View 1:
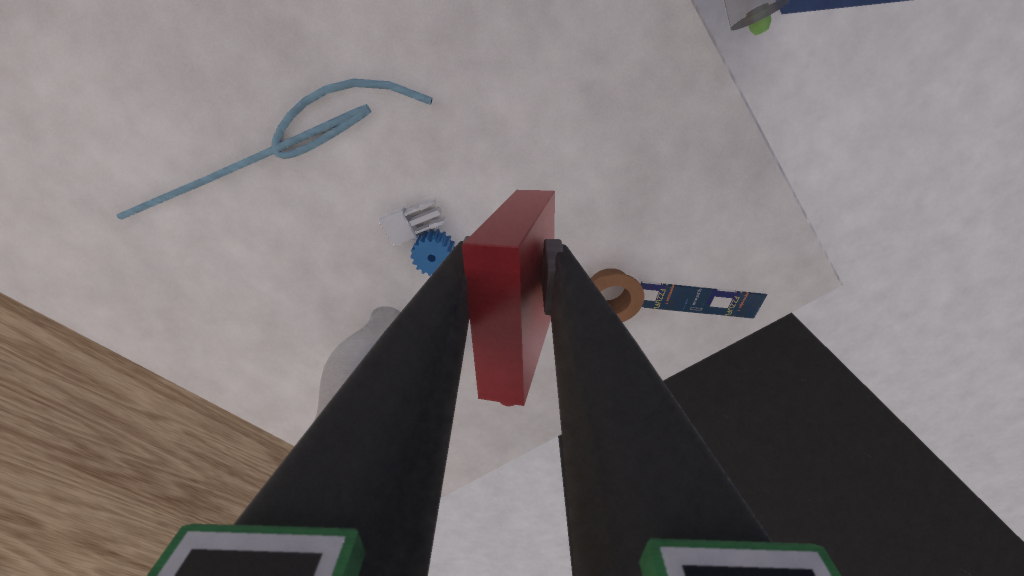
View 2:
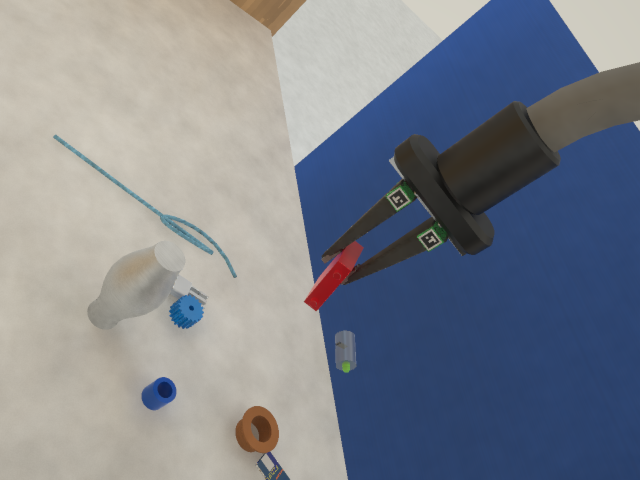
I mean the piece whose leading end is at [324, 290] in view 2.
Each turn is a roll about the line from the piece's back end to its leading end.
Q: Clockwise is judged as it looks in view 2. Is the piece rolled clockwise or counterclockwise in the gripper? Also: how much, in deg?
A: counterclockwise, 14°
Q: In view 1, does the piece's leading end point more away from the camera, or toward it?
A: away
